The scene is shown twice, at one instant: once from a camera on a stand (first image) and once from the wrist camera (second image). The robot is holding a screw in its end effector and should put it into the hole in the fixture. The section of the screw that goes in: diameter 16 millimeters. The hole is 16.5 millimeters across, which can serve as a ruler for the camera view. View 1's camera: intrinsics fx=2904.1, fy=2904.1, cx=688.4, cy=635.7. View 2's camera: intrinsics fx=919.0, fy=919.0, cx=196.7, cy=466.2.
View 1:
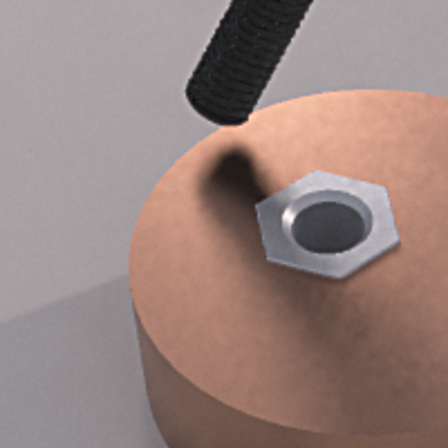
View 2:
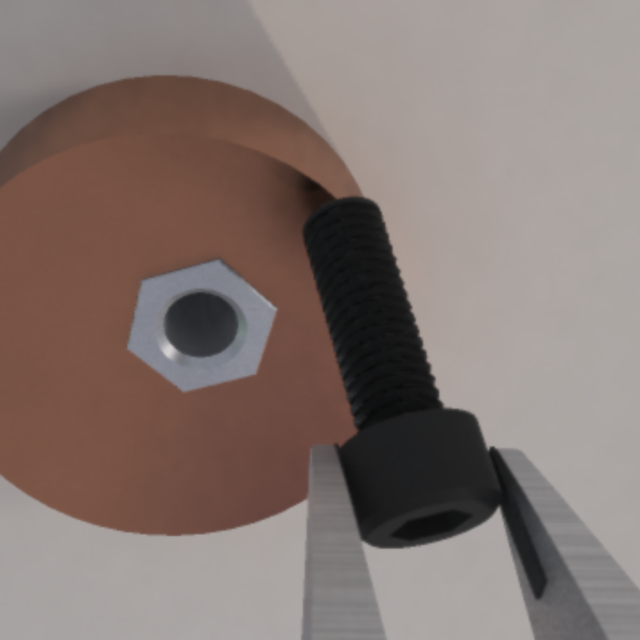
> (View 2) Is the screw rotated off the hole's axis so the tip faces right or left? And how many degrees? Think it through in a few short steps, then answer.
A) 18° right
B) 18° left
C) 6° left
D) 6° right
Tip at (340, 221)
50 mm back along its center line: (409, 455)
If it were straight, that would be at (379, 365)
The difference has a component of 35.0 px right
At about 6.31 px/mm, that's 35.0 / 6.31 = 5.5 mm
Its rear end leans asin(5.5 / 50) = 6° that way, so its tip points left
Final answer: C
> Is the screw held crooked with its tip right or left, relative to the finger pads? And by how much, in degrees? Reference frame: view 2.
left, 11°
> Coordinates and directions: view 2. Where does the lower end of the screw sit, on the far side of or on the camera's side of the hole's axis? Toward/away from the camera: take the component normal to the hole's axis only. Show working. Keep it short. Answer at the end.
View 2: tip at (340, 221), hole at (200, 330)
View 1: tip at (216, 104), hole at (327, 221)
Let g be the gap along the axis, d the offset away from view 2's camera, and s the offset to the right in view 2
s ≈ 30.9 mm
In view 2 it looks -20.7 mm out along the axis: 0.52 g + 0.85 d - 0.13 s = -20.7
In view 1 it looks 27.8 mm out along the axis: 0.71 g - 0.03 d + 0.71 s = 27.8
Solving: g = 7.2 mm, d = -24.1 mm
Final answer: camera's side
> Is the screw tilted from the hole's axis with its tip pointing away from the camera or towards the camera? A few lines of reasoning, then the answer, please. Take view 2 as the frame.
If it were straight, the screw would be seen about 26° from end-on
It's seen about 55° from end-on
Its rear end leans 55 - 26 = 29° away from the camera, so its tip points towards the camera
Final answer: towards
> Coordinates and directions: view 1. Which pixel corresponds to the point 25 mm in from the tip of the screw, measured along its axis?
(261, 21)
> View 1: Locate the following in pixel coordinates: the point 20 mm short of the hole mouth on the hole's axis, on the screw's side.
(322, 156)
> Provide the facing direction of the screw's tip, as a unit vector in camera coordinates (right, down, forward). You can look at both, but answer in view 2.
[-0.18, -0.90, 0.39]
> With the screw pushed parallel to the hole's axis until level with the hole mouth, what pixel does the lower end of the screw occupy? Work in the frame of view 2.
(336, 205)
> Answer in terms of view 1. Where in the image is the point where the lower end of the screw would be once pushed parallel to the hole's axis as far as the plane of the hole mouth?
(218, 128)
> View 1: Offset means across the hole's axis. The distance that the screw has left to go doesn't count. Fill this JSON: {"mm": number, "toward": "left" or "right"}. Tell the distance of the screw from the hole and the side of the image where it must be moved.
{"mm": 22.3, "toward": "right"}
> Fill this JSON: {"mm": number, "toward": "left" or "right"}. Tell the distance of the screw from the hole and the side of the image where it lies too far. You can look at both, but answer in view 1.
{"mm": 22.3, "toward": "left"}
